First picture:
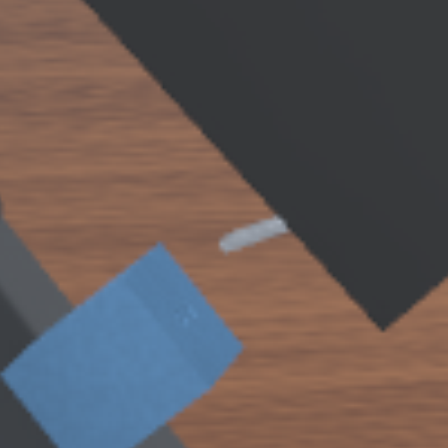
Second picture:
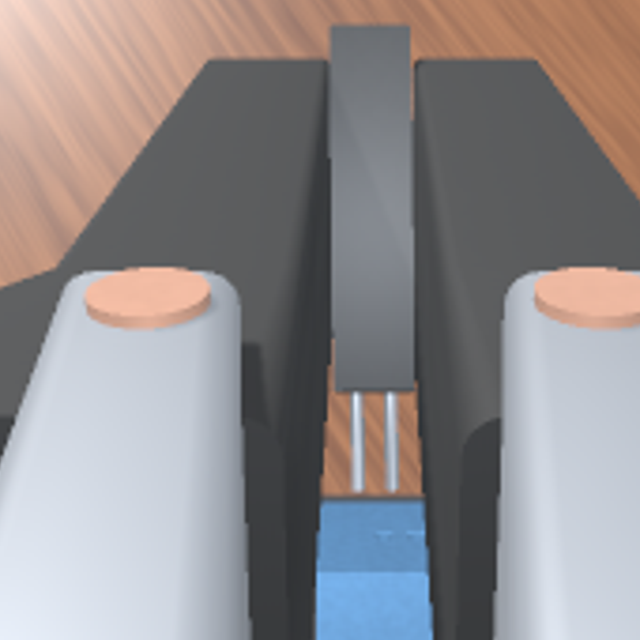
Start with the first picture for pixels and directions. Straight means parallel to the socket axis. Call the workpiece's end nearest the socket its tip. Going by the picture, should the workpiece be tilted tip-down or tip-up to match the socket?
tip-down

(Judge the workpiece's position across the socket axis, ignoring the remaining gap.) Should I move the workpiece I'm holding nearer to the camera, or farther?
I should move it nearer.

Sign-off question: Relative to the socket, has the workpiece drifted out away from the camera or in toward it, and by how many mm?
Out away from the camera, 1.9 mm

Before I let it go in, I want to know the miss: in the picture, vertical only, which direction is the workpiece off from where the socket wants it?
Up

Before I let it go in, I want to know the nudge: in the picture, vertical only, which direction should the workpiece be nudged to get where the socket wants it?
Down
